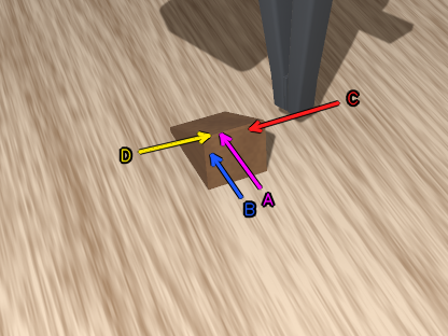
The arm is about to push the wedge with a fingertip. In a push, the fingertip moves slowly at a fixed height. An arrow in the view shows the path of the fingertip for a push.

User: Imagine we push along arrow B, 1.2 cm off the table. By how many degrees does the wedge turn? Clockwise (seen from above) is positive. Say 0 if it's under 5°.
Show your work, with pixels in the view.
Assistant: The push goes from (240, 197) to (212, 155).
In the view, it goes mostly up.
The center of mass is at (221, 142).
The push's line passes left of the center of mass.
Pushing up, left of the center of mass, turns it clockwise.
Answer: 20
